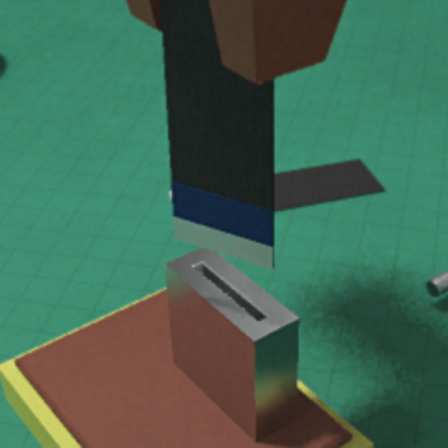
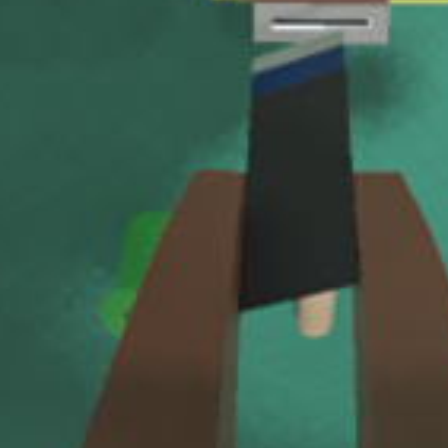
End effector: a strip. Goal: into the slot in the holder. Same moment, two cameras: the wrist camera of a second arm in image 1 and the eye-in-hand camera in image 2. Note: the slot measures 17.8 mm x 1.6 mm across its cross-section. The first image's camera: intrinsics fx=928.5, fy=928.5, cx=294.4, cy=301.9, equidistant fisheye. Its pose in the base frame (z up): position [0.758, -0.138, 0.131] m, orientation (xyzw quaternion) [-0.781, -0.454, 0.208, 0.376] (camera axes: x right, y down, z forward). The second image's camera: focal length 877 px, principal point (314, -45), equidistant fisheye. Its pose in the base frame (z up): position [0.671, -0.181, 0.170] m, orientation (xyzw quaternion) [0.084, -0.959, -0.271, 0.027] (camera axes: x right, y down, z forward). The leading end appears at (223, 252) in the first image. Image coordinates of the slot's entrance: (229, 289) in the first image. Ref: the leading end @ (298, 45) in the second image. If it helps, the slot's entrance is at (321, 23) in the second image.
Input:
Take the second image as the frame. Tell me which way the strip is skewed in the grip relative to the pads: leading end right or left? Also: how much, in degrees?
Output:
0°
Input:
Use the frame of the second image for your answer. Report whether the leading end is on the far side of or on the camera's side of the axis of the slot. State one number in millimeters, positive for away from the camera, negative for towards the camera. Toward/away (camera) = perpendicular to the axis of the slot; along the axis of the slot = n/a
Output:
-4
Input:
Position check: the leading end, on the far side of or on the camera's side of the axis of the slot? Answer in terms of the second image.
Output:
Camera's side
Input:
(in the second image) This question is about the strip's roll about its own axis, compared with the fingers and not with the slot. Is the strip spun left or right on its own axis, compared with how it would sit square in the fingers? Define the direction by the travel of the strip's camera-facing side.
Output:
Left
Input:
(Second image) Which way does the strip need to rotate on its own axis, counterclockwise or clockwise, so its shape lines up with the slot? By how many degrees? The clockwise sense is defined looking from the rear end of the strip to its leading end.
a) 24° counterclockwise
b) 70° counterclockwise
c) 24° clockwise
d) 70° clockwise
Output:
c
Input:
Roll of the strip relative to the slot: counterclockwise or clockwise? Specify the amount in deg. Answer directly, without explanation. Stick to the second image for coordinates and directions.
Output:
24° counterclockwise
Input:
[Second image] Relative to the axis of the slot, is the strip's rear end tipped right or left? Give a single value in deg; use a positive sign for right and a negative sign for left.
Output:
0
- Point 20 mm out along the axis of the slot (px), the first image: (225, 184)
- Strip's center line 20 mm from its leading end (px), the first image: (219, 134)
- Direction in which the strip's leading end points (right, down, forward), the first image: [-0.02, 0.78, 0.63]
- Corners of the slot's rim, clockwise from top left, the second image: (273, 19), (369, 20), (368, 27), (273, 26)
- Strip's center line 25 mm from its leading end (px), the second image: (297, 147)
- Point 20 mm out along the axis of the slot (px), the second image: (322, 94)
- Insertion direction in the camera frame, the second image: [-0.01, -0.52, 0.85]
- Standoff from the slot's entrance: 11 mm
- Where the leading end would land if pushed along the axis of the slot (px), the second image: (299, 7)
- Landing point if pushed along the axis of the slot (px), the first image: (225, 311)
